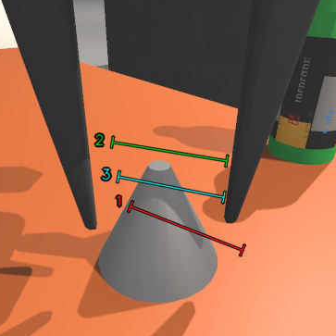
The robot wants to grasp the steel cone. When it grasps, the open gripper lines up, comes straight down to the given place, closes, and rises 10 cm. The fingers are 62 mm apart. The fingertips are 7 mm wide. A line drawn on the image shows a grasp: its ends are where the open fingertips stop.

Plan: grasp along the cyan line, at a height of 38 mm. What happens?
It slips out as the fingers close.
